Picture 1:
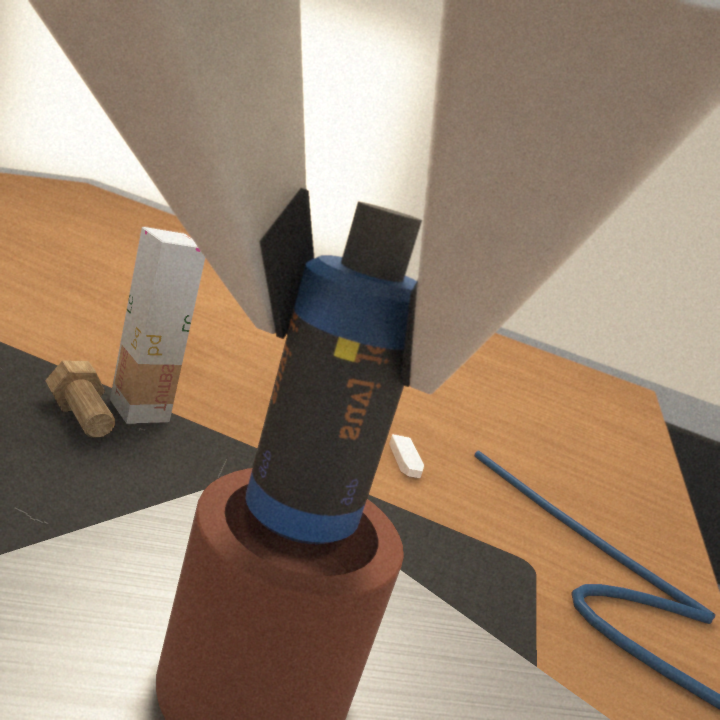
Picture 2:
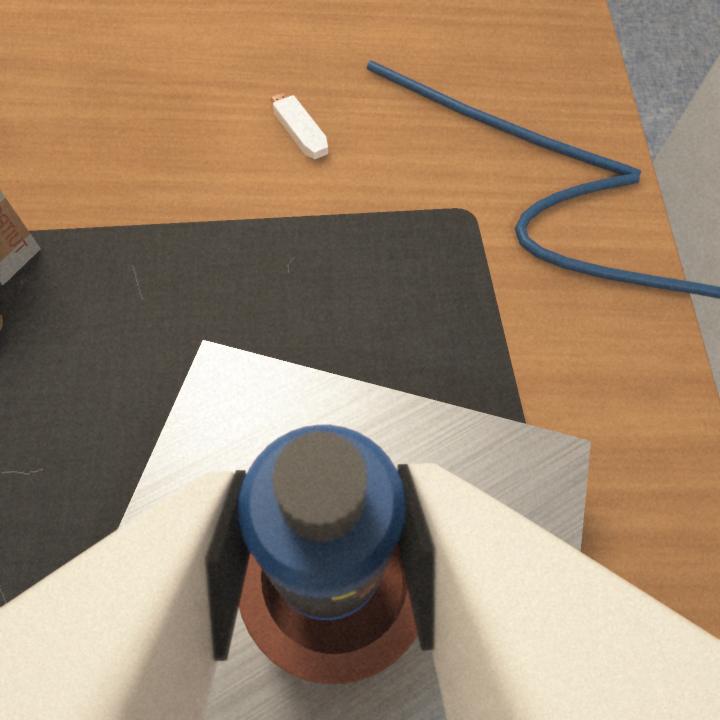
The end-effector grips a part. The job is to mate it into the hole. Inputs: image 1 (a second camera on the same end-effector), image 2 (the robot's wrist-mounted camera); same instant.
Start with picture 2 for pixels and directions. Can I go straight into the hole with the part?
Yes. It's lined up and straight, so slide it straight in.
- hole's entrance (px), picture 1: (303, 522)
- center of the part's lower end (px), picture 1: (301, 513)
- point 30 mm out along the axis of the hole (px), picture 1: (341, 396)
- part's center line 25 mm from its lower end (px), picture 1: (331, 411)
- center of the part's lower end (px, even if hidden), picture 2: (327, 560)
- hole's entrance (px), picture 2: (335, 571)
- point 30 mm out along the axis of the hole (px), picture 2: (335, 547)
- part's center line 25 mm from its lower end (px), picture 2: (325, 539)
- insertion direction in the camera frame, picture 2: [-0.03, 0.47, 0.88]
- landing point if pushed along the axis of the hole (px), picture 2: (327, 560)
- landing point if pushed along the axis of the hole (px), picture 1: (300, 514)
